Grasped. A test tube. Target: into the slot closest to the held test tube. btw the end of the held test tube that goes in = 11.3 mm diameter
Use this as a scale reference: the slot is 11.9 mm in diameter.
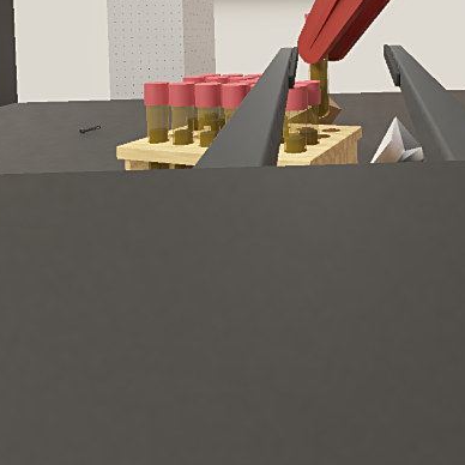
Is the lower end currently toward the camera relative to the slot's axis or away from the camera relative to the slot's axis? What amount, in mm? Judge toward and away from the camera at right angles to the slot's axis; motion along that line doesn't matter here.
Can't tell exactly from this view: somewhere between 5.0 mm toward and 8.0 mm away. A closer look or another angle would help.
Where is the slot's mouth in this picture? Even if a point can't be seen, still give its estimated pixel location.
(320, 136)
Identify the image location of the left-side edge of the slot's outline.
(309, 136)
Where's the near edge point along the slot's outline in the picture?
(320, 138)
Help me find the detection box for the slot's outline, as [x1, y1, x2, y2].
[309, 134, 331, 138]
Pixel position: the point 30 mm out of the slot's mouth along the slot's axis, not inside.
(319, 83)
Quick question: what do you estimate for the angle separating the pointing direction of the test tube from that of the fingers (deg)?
41°
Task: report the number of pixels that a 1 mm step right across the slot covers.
1.8
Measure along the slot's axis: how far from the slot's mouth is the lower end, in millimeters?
10.6 mm
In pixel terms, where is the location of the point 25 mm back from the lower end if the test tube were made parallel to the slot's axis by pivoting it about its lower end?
(319, 73)
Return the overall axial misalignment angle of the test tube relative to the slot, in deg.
1°
